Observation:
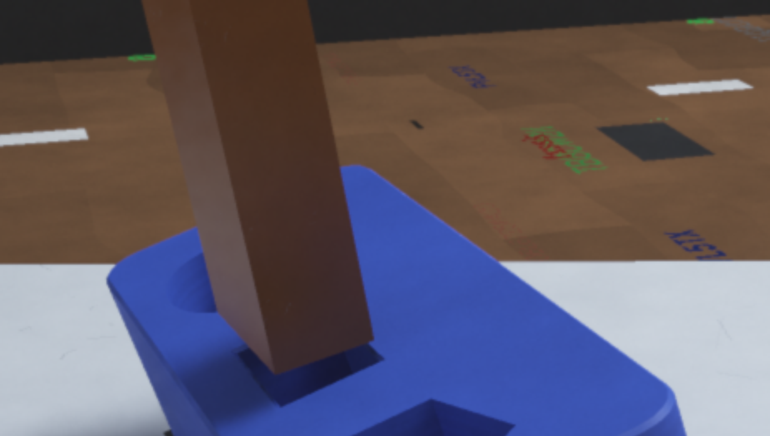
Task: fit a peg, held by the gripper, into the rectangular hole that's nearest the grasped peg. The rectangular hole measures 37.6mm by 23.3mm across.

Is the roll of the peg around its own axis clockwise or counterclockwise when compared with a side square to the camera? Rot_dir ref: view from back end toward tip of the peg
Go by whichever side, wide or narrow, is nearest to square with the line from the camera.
counterclockwise

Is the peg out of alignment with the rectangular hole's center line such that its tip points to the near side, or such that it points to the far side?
far side

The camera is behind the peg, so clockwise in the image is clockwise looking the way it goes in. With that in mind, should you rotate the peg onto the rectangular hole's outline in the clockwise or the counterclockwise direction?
Rotate it in the clockwise direction.

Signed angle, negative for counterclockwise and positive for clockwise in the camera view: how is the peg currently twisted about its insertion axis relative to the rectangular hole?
-3°

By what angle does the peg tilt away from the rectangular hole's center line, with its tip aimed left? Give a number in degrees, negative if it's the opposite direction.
+8

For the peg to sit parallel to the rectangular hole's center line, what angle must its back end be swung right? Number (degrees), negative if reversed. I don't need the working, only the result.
-8

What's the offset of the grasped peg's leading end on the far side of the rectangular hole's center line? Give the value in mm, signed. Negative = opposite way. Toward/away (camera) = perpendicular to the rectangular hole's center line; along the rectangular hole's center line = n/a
0.0

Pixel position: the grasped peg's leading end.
[294, 326]

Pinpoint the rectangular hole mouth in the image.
[305, 354]

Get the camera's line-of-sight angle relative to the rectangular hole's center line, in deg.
67

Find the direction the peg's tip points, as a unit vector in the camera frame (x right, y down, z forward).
[0.12, 0.86, 0.49]

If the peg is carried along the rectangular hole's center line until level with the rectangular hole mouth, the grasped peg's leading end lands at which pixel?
[305, 354]

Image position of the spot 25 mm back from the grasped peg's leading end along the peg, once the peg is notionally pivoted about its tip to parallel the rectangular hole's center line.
[254, 224]

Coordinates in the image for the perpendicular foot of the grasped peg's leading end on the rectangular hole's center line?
[294, 326]
